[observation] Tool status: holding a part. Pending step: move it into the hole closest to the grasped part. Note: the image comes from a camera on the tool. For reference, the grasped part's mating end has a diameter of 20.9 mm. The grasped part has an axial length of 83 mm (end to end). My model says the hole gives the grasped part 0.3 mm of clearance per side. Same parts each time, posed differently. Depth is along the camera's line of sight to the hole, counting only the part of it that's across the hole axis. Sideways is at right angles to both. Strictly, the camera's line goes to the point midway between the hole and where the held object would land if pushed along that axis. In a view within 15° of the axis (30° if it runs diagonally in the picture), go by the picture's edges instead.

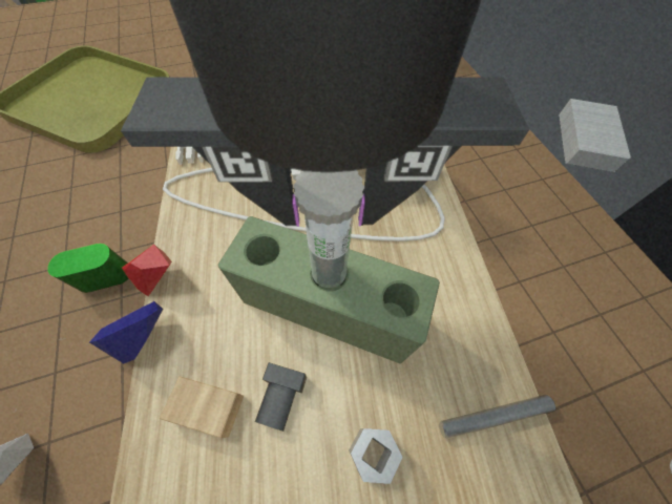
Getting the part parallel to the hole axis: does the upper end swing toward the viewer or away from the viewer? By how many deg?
away, 3.0 deg

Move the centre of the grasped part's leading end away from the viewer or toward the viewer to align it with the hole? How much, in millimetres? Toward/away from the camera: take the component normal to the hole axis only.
0.0 mm

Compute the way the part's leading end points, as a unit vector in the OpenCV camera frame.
[-0.02, 0.44, 0.90]

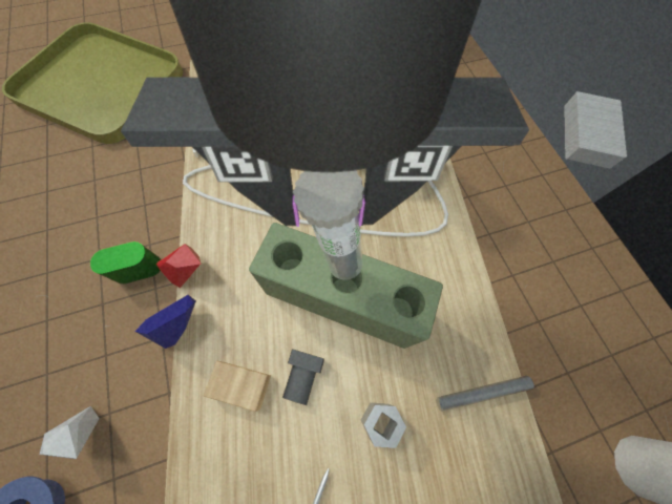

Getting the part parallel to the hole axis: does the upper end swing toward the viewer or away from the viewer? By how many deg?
away, 2.0 deg

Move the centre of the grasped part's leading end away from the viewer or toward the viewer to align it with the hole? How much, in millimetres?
away, 0.9 mm

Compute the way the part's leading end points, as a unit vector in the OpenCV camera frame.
[0.11, 0.36, 0.93]

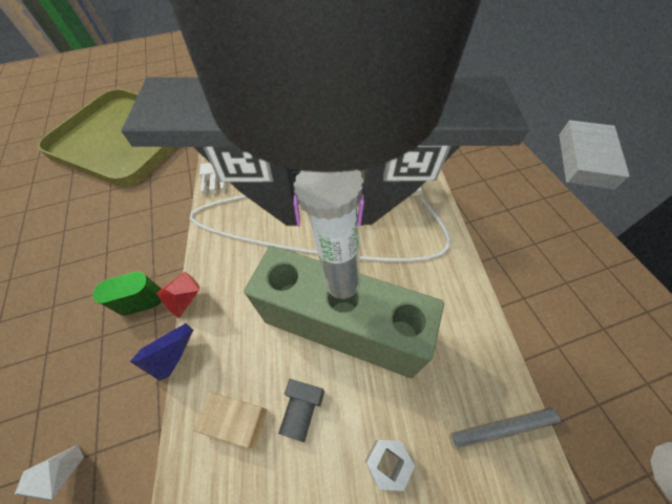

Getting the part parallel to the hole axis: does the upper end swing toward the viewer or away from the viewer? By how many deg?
toward, 1.7 deg

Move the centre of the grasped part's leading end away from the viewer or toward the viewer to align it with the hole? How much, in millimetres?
away, 3.3 mm

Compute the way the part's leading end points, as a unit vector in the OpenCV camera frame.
[0.09, 0.54, 0.84]

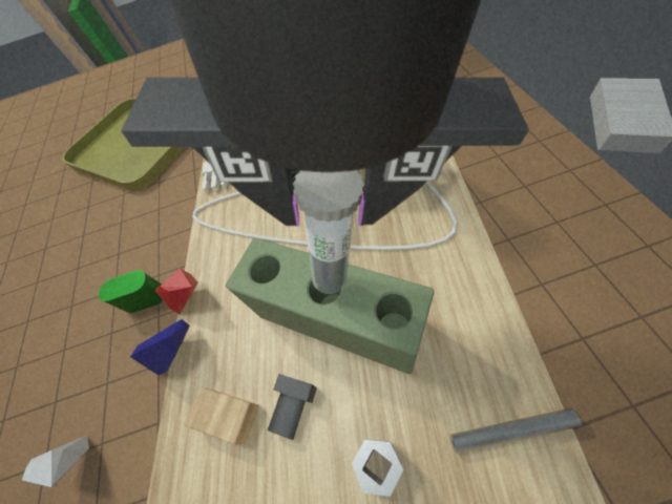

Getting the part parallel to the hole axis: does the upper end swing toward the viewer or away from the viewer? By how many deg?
away, 4.4 deg

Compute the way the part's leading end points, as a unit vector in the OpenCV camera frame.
[-0.01, 0.50, 0.87]

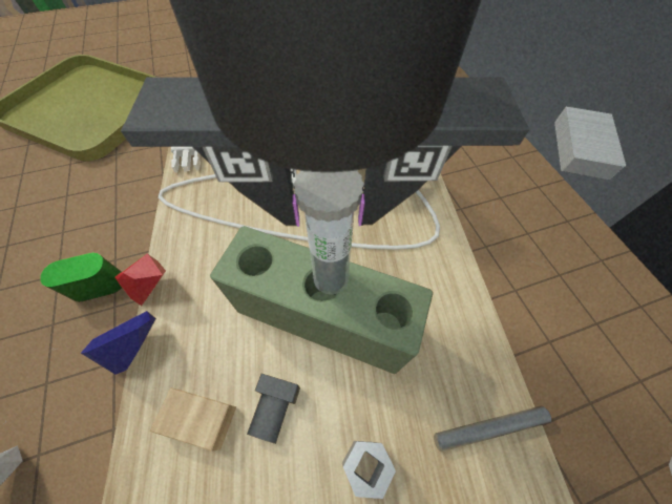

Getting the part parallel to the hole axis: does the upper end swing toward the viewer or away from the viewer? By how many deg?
toward, 0.3 deg

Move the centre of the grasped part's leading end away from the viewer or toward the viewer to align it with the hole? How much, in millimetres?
toward, 1.4 mm

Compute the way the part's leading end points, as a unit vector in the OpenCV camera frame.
[0.00, 0.50, 0.87]

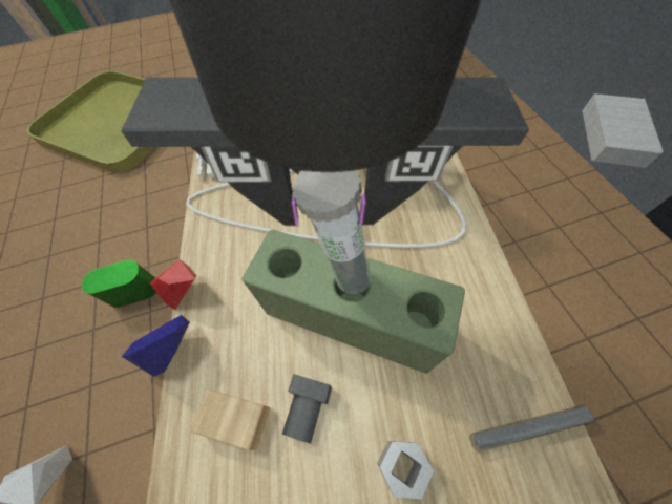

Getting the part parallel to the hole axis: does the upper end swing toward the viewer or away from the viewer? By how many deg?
toward, 0.1 deg

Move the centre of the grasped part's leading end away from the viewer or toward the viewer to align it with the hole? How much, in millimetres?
toward, 1.4 mm

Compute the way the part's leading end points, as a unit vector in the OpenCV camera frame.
[0.18, 0.50, 0.85]

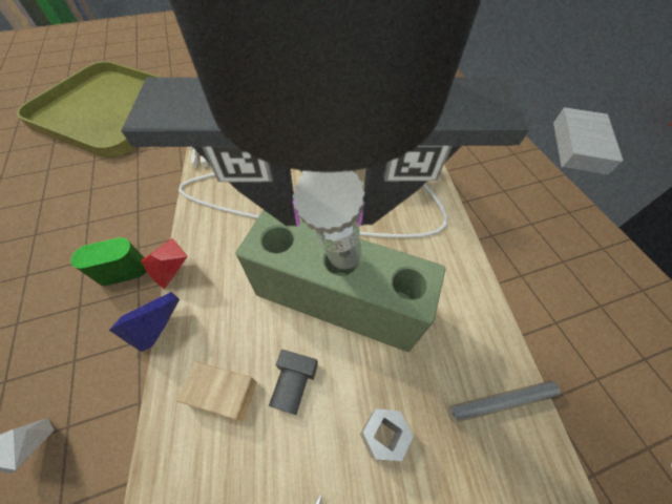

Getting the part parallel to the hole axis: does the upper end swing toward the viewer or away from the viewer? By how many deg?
away, 17.5 deg

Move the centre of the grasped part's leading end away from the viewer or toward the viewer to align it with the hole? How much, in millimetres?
away, 0.8 mm

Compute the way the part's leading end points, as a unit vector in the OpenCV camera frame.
[0.10, 0.26, 0.96]

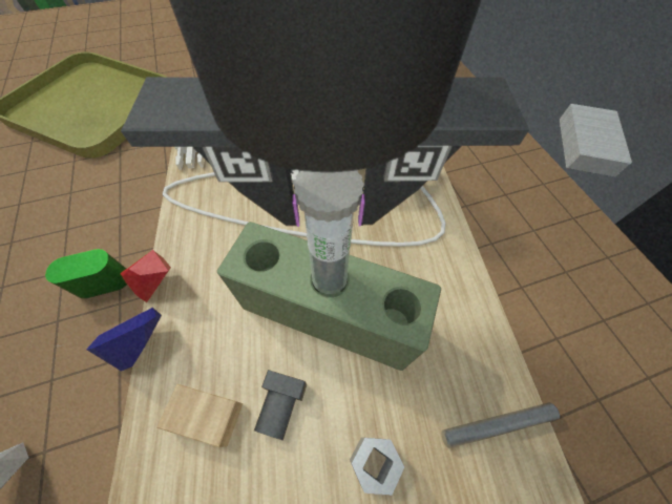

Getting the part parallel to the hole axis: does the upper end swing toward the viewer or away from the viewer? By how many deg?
0.0 deg

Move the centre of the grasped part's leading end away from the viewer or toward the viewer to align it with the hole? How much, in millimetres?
0.0 mm

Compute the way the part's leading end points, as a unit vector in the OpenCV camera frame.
[-0.01, 0.50, 0.87]
